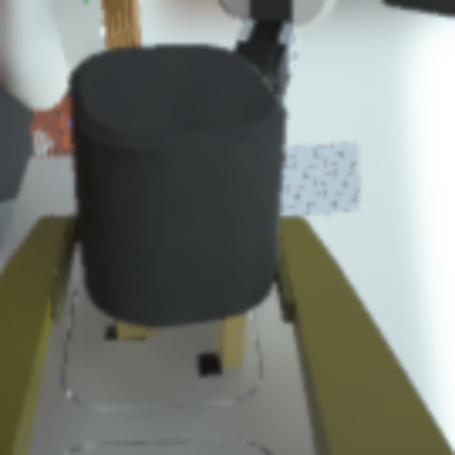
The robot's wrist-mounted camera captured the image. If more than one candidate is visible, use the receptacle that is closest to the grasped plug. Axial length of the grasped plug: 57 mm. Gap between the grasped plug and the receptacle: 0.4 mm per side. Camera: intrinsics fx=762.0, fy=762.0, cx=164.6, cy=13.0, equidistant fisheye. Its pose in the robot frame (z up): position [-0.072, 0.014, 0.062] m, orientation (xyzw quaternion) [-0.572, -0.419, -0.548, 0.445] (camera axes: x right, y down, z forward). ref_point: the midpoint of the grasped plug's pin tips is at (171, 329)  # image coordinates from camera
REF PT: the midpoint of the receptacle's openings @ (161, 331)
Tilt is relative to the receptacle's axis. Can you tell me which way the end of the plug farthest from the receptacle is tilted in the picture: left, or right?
Right
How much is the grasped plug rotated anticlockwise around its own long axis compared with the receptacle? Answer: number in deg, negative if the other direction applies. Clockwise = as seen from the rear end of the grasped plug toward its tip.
9.6
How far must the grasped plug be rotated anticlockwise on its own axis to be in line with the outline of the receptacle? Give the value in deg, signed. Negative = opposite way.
-9.6
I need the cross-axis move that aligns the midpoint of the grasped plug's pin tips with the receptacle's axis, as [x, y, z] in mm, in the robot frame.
[0.0, 0.4, -2.2]
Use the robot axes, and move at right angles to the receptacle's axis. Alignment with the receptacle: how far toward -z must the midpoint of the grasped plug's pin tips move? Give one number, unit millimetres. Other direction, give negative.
2.2
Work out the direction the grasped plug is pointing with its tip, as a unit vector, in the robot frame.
[1.00, 0.05, -0.05]
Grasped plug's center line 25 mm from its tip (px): (172, 233)
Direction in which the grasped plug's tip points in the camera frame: [0.00, 0.95, 0.30]
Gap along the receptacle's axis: 0.8 mm
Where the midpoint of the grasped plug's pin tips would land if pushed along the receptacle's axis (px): (172, 332)
